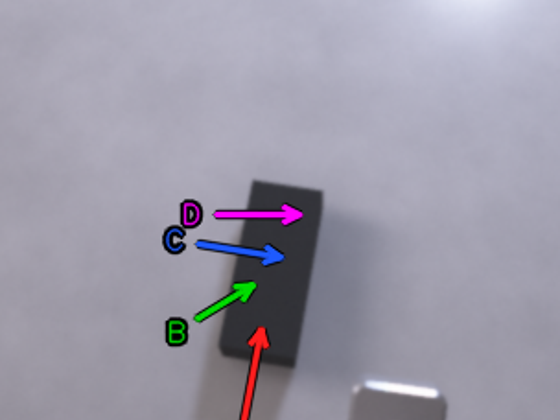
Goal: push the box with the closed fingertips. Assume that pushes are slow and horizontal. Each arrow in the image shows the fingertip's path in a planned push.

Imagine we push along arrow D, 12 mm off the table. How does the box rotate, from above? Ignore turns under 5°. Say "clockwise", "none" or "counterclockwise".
clockwise
